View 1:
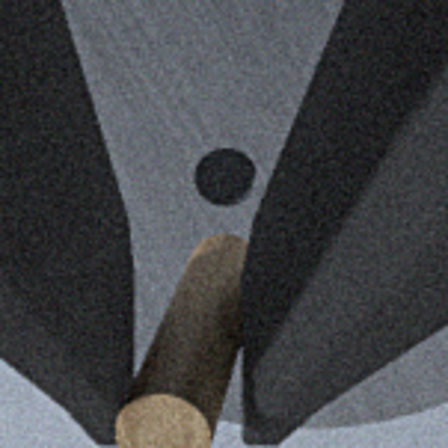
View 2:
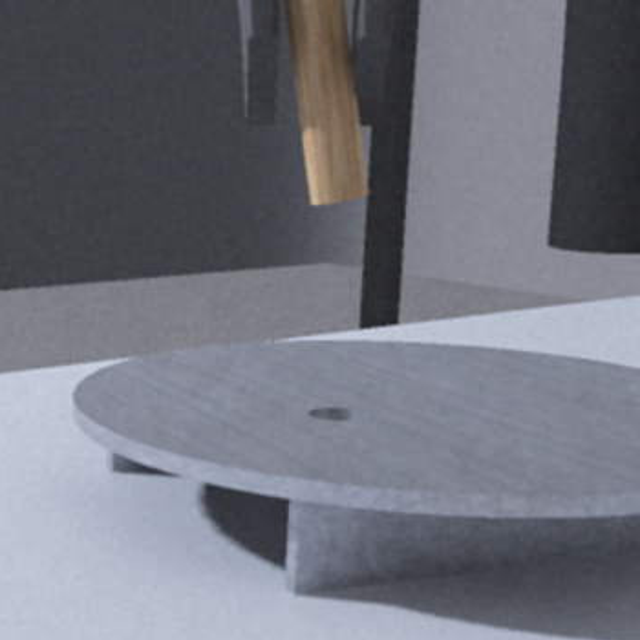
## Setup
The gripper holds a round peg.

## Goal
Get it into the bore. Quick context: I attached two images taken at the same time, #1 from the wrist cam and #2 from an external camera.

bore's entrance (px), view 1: [225, 177]
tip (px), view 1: [225, 267]
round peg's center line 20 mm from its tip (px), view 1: [202, 328]
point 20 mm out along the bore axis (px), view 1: [231, 217]
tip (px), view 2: [340, 199]
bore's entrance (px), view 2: [337, 414]
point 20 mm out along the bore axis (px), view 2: [343, 306]
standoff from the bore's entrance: 39.2 mm
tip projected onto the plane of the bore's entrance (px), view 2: [328, 414]
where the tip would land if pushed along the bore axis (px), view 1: [215, 180]
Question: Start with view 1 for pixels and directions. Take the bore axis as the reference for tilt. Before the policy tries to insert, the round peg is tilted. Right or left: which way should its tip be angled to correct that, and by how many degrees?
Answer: Left, 10.4 degrees
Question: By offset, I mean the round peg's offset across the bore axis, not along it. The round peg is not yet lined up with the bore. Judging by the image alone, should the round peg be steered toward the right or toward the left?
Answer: Toward the right
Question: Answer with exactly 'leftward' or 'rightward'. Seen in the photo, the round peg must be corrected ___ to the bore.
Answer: rightward
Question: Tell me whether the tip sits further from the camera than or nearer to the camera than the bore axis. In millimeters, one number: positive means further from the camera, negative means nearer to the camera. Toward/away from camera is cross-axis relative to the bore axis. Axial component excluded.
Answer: 0.2
